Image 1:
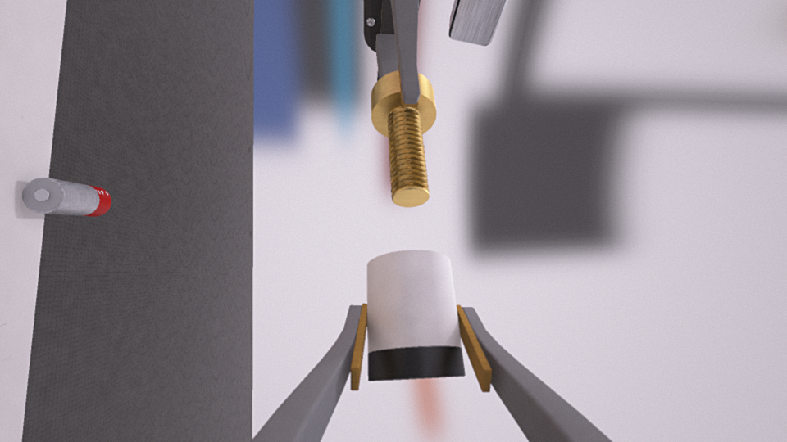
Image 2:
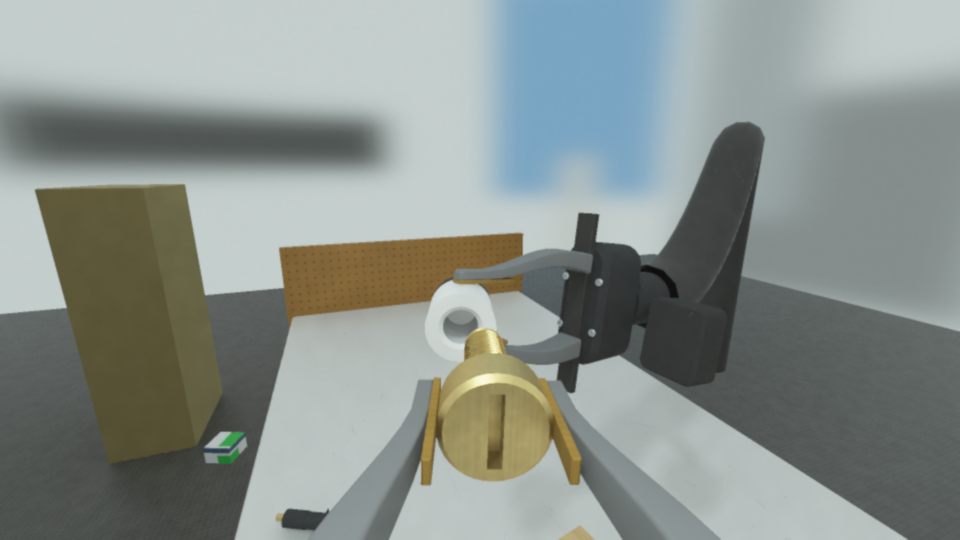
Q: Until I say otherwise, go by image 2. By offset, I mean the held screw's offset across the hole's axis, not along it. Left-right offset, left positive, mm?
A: -9.3 mm

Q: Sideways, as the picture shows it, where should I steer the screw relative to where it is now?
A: Further left

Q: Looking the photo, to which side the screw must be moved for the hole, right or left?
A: Left
